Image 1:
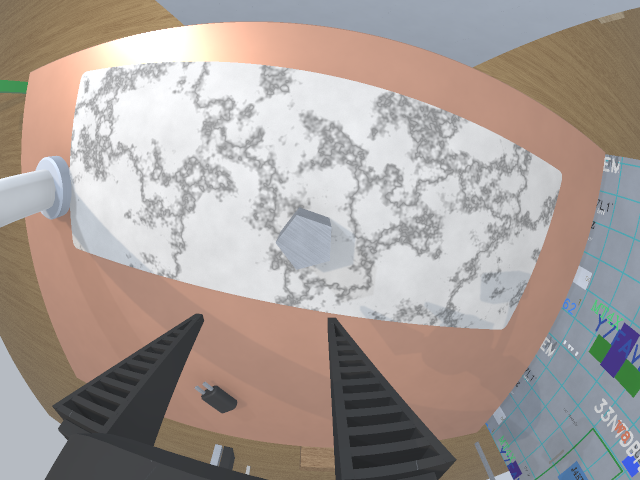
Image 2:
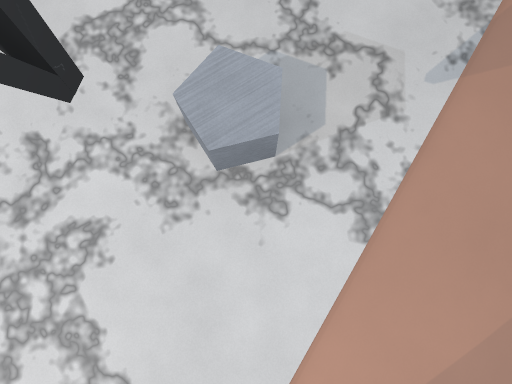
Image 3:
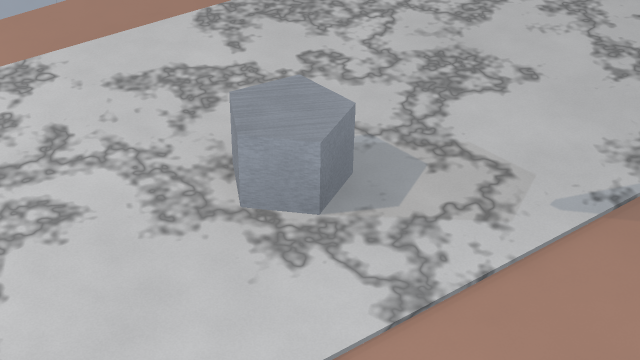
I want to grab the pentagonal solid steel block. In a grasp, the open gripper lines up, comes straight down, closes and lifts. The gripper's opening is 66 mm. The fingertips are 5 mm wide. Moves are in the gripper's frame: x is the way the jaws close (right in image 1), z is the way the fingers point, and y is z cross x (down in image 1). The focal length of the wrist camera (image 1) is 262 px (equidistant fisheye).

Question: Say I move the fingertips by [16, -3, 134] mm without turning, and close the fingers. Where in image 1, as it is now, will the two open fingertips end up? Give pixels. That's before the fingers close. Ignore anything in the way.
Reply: [270, 236] and [337, 235]

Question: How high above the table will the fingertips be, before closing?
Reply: 11 mm

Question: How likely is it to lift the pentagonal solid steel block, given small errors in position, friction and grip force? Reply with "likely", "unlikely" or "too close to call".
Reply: likely

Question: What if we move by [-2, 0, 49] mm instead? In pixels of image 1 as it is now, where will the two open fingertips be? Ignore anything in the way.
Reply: [226, 277] and [321, 277]

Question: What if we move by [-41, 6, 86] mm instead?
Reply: [198, 263] and [272, 264]

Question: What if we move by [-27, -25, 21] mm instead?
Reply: [168, 258] and [275, 259]

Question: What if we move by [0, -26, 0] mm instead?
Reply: [193, 274] and [328, 275]
